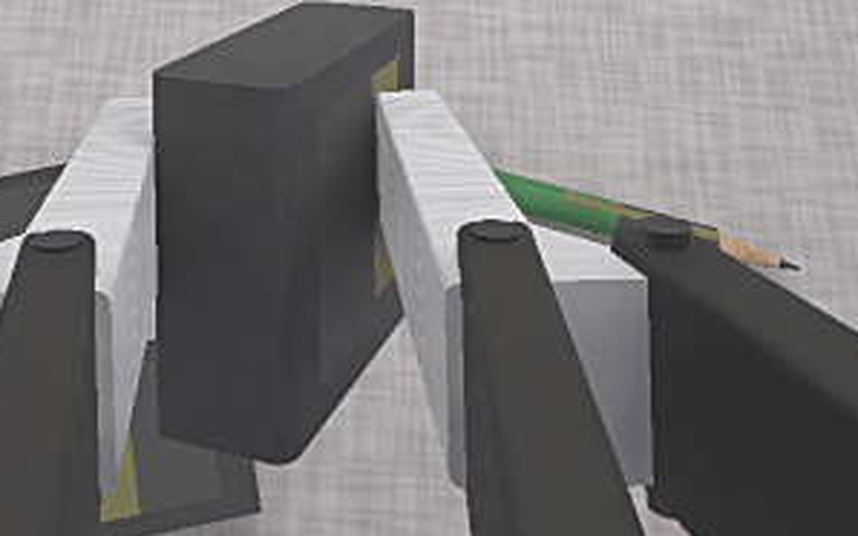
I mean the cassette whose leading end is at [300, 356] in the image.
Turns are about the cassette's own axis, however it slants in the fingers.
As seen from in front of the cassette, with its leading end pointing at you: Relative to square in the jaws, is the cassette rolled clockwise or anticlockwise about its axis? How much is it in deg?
anticlockwise, 24.0°
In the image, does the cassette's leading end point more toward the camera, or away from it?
away
